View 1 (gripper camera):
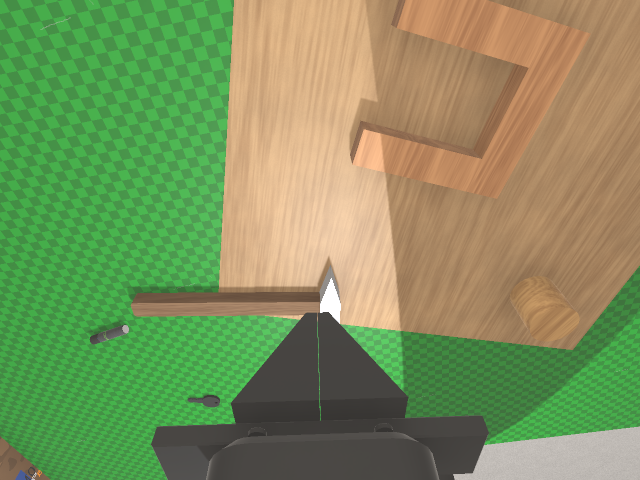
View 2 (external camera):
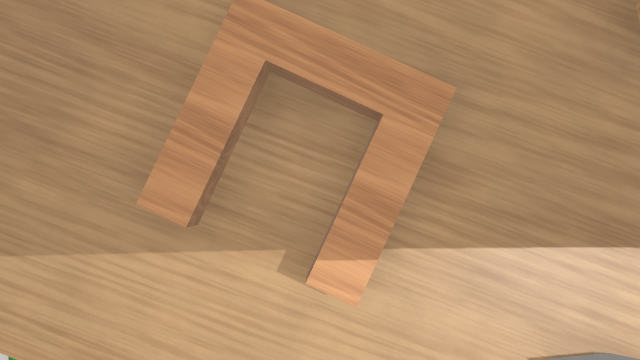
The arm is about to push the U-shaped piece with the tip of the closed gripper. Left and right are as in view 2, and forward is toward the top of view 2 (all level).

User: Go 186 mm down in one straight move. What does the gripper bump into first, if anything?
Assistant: Nothing
